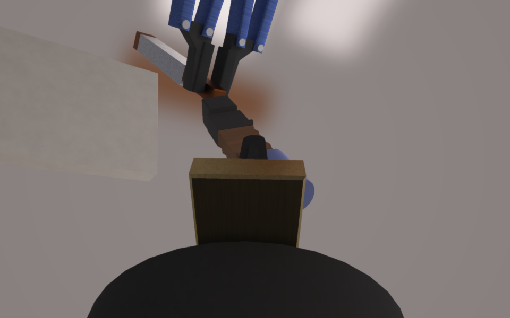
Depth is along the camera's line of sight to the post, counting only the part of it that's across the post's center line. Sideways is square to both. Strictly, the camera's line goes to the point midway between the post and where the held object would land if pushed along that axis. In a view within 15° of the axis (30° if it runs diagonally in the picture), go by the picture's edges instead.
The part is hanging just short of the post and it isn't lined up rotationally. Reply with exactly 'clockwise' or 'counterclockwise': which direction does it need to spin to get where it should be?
clockwise
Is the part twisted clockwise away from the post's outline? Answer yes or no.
No
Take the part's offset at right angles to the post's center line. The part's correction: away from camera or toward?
Away from the camera.
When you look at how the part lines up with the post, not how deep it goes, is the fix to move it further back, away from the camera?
Yes
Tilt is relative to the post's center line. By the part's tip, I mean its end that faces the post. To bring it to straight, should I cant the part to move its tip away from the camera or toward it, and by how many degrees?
Tip toward the camera, 9°
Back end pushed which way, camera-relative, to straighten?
Away from the camera.
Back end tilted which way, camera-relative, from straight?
Toward the camera.
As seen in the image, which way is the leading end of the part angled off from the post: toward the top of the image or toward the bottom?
top
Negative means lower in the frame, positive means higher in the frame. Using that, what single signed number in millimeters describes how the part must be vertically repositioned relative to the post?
+6.8 mm
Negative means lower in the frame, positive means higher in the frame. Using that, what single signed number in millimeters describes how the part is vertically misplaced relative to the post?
-6.8 mm
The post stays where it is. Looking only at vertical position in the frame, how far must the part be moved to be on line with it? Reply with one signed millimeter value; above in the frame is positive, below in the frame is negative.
+6.8 mm
